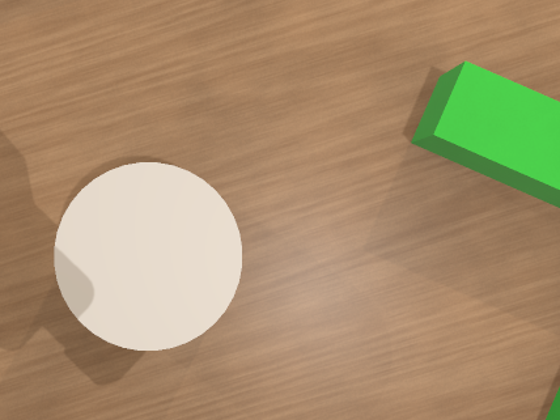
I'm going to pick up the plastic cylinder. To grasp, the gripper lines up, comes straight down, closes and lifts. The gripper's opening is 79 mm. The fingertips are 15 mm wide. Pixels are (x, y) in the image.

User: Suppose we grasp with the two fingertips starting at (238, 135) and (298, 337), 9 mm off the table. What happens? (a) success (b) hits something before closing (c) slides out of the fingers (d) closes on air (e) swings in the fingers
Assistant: d
